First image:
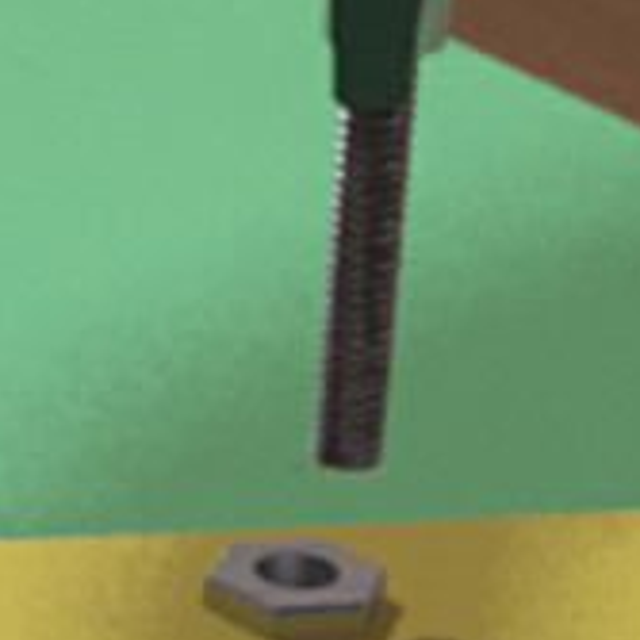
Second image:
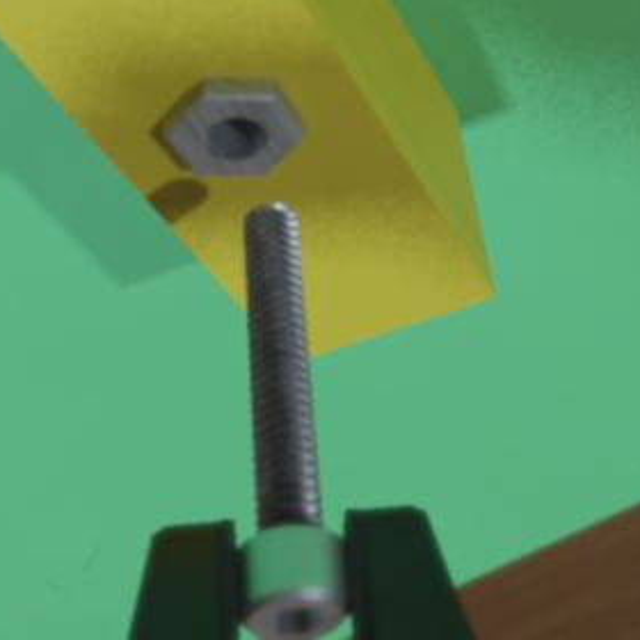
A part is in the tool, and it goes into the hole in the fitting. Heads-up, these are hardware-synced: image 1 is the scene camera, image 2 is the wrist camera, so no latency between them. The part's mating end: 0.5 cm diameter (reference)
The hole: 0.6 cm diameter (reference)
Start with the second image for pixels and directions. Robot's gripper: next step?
Move the part 2.7 mm to the left and 2.4 mm nearer to the camera. Then slide it straight in.
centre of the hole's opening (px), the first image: (296, 570)
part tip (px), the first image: (346, 462)
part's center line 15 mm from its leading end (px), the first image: (365, 243)
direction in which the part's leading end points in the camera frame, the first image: [-0.06, 0.84, 0.54]
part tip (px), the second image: (270, 218)
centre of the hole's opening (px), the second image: (235, 139)
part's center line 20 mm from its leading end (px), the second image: (284, 441)
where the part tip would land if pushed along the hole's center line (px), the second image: (265, 153)
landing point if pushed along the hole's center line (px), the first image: (336, 558)
